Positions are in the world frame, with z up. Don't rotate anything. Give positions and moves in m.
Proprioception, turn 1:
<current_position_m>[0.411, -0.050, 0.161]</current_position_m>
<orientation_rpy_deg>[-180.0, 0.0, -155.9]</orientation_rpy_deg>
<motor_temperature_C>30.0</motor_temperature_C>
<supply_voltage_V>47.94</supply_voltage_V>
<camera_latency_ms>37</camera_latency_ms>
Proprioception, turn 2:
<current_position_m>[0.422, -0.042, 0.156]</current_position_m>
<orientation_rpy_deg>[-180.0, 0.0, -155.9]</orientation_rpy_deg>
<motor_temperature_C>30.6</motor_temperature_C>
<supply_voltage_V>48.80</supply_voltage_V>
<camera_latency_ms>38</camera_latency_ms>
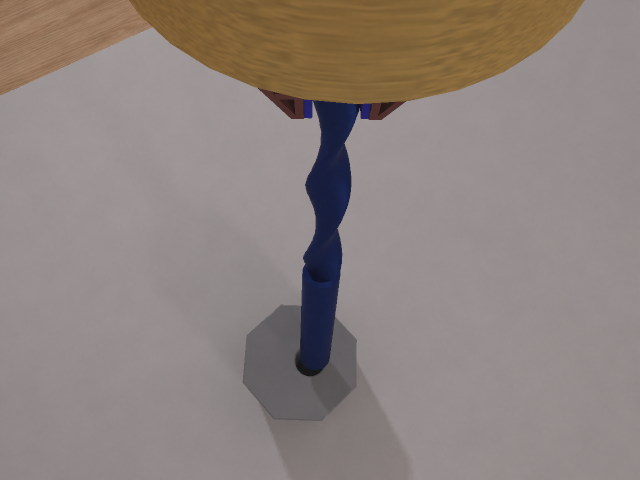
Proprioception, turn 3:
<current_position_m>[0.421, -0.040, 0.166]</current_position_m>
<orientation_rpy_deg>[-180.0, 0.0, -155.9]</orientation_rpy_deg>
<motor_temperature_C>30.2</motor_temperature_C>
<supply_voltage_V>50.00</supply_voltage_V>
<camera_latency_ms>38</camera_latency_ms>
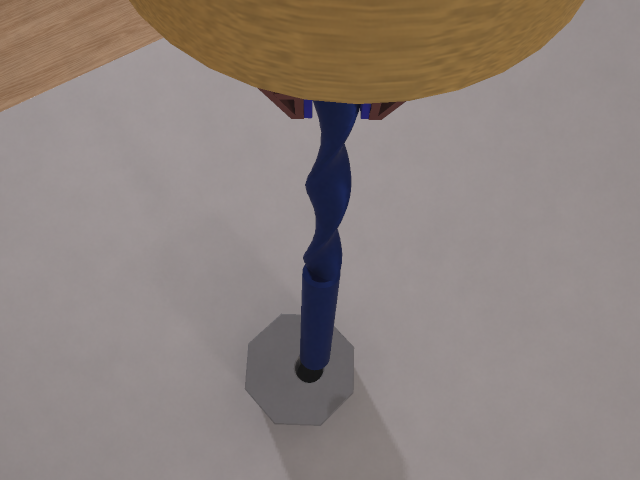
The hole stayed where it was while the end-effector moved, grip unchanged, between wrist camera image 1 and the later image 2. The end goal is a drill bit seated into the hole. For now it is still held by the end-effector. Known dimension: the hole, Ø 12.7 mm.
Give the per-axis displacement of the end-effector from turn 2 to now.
[-0.001, 0.002, 0.010]

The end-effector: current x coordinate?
0.421

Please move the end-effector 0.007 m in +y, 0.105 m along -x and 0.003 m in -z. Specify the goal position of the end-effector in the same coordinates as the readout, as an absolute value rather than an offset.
[0.316, -0.033, 0.163]
